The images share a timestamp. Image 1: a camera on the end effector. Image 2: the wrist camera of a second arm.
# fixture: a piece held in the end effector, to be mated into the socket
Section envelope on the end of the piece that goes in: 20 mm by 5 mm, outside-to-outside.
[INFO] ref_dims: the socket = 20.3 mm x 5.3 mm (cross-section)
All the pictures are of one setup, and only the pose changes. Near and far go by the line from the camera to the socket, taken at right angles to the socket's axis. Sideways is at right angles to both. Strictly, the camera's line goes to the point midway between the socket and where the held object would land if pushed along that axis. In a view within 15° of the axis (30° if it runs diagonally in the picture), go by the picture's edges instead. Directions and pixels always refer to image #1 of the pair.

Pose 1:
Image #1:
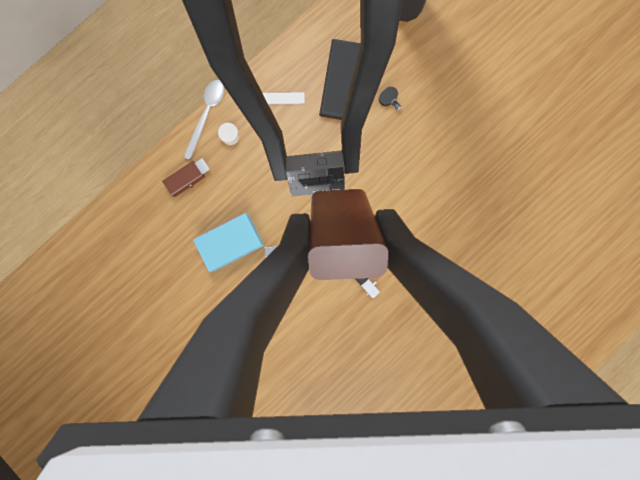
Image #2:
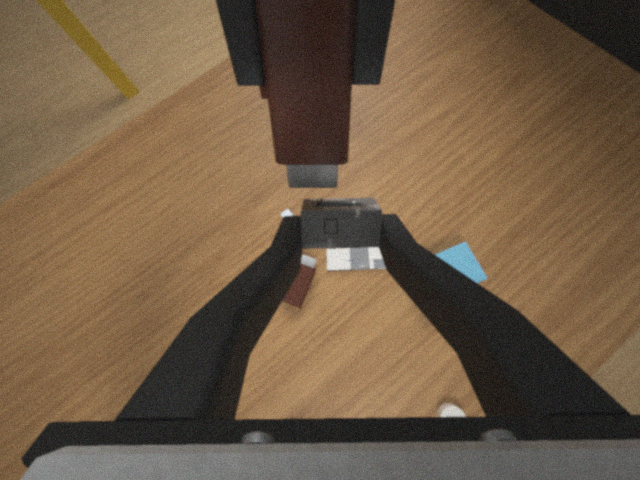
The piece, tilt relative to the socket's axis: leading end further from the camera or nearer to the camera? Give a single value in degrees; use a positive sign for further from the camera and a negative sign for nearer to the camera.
17
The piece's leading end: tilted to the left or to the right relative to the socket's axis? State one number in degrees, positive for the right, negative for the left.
0
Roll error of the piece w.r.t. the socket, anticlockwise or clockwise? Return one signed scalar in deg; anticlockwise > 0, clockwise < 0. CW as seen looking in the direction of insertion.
-3
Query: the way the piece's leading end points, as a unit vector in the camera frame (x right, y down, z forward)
[0.00, -0.50, 0.87]

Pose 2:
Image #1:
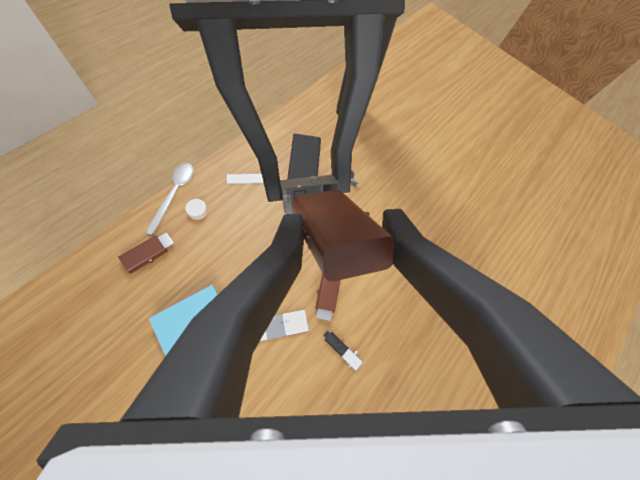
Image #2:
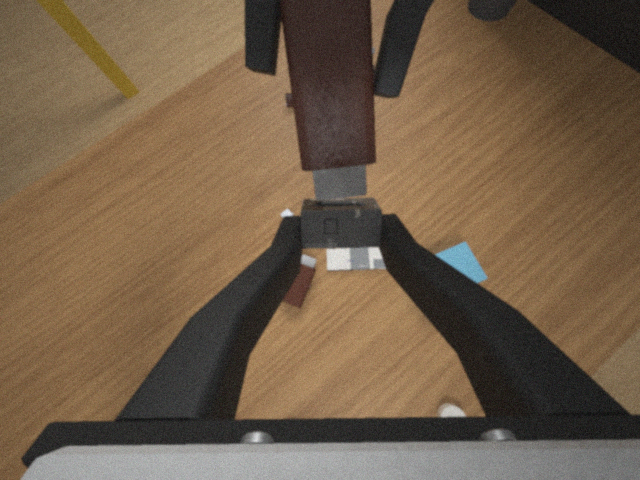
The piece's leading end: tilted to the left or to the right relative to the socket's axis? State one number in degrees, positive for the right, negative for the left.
-5
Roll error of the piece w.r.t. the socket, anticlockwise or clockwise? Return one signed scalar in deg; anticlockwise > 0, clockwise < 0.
0
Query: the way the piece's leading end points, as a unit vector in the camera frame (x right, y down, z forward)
[-0.28, -0.45, 0.85]

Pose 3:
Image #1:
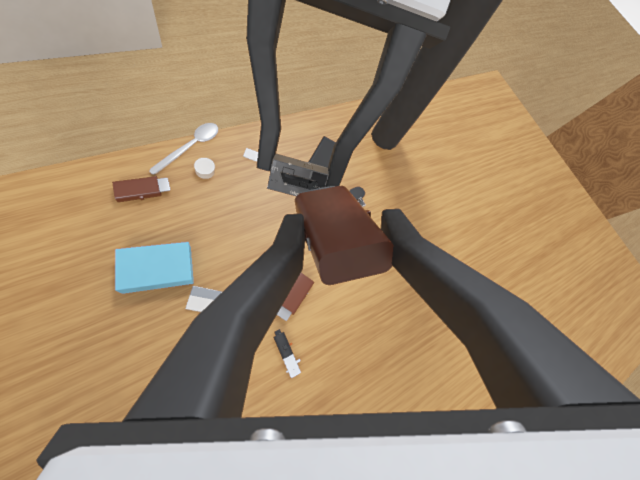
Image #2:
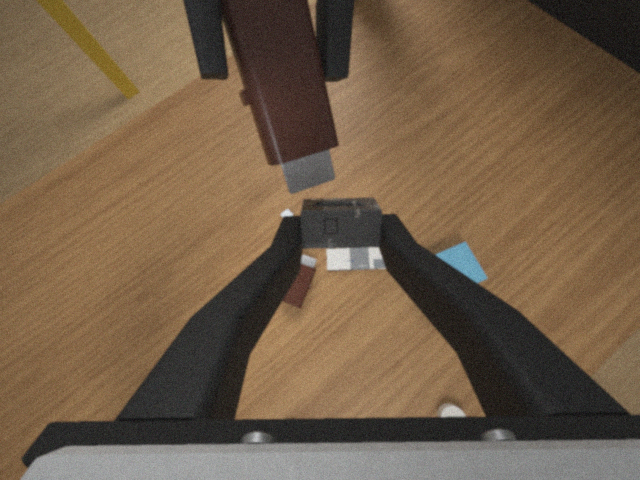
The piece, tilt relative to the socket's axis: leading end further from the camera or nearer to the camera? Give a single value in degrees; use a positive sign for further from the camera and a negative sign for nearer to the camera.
-3
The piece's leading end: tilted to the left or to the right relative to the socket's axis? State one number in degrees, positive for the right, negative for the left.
-12
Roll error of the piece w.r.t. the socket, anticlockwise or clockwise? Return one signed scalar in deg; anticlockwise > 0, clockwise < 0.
22
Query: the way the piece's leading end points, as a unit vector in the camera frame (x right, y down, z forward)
[-0.23, -0.52, 0.83]

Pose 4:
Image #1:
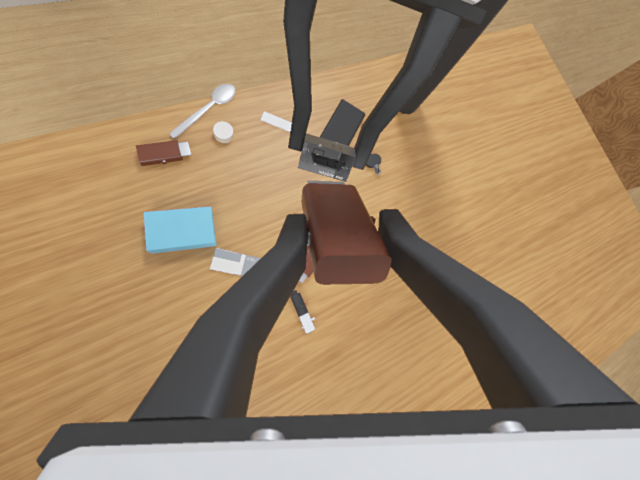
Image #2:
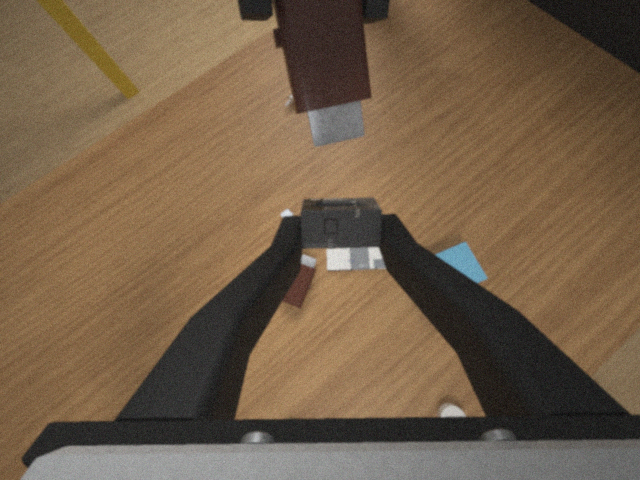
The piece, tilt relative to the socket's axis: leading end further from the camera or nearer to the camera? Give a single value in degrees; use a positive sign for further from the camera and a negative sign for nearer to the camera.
-3
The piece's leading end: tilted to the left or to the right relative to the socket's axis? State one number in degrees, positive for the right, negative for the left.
-9
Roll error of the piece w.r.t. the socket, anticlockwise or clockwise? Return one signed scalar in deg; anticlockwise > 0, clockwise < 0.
10
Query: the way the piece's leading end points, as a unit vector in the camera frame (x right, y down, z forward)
[-0.14, -0.61, 0.78]
